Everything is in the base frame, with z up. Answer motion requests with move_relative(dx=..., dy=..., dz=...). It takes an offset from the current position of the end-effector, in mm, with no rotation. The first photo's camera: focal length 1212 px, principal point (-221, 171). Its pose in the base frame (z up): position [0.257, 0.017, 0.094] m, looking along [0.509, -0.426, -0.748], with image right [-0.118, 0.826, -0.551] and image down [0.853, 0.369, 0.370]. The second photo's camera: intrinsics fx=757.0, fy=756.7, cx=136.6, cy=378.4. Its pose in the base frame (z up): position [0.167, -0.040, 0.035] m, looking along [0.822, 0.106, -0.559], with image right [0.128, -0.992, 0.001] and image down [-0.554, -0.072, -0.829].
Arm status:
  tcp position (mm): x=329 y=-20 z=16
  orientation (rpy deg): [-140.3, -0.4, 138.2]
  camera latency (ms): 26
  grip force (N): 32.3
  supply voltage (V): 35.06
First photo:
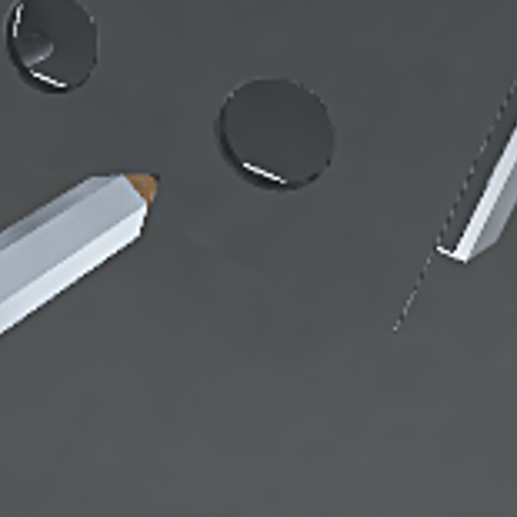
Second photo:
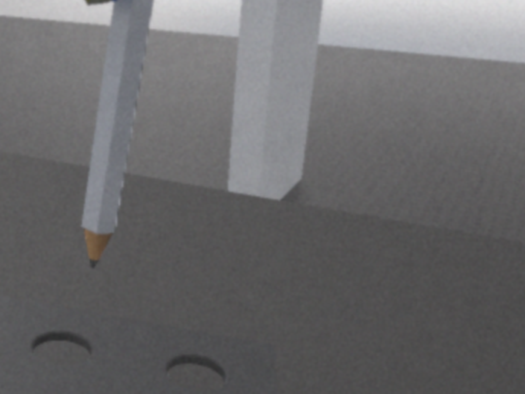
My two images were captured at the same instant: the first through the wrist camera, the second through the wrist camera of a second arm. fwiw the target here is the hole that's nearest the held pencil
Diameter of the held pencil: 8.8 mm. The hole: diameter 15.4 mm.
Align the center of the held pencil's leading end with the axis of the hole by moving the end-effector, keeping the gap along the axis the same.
move_relative(dx=-1, dy=5, dz=1)
